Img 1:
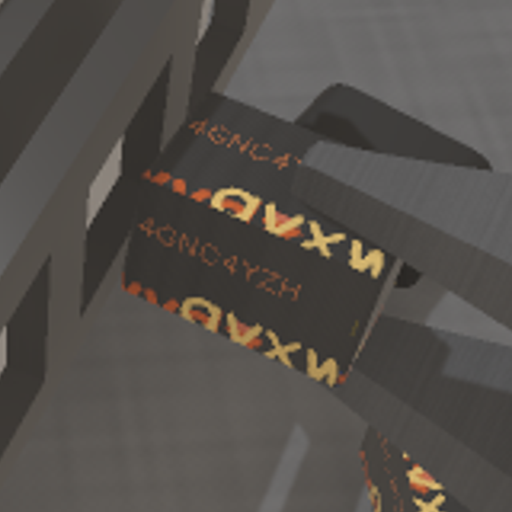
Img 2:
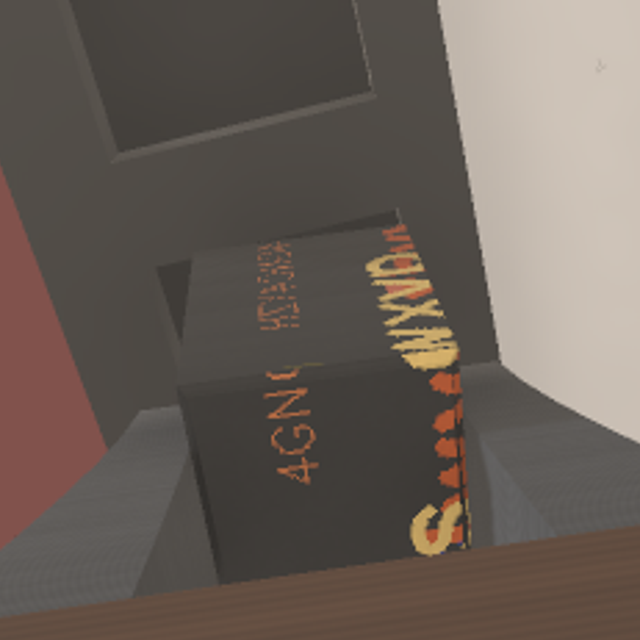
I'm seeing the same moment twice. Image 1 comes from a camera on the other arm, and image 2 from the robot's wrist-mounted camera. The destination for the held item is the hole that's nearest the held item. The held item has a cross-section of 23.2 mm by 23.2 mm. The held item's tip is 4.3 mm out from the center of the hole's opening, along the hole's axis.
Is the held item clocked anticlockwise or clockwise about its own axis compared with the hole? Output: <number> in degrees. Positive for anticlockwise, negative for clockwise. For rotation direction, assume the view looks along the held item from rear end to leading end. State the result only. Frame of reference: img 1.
-6.3

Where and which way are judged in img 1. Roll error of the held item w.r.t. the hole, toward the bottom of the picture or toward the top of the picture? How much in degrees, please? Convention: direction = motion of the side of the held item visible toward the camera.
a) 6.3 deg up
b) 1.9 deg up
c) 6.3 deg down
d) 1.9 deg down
a

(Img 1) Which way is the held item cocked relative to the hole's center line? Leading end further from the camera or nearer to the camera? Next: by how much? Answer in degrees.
1.2 deg further

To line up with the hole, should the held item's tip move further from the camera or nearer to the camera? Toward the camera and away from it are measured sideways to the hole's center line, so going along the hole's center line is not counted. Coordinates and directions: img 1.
nearer

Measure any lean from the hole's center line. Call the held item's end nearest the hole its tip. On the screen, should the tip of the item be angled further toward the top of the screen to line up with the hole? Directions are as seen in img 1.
No
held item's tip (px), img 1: [162, 188]
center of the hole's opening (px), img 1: [125, 188]
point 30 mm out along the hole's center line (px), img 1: [319, 258]
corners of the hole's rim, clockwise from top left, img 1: [172, 52], [155, 188], [79, 320], [89, 188]
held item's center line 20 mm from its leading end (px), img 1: [284, 241]
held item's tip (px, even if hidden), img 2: [312, 333]
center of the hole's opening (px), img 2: [303, 359]
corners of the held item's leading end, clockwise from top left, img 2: [202, 255], [396, 230], [412, 404], [235, 428]
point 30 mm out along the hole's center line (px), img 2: [305, 469]
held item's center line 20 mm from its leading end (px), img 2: [323, 410]
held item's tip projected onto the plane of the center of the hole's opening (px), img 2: [312, 321]
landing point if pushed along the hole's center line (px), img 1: [135, 178]

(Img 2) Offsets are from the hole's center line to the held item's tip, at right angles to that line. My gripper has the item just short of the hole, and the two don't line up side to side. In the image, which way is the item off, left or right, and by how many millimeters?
Right, 1.2 mm

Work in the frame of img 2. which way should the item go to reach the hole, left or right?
left
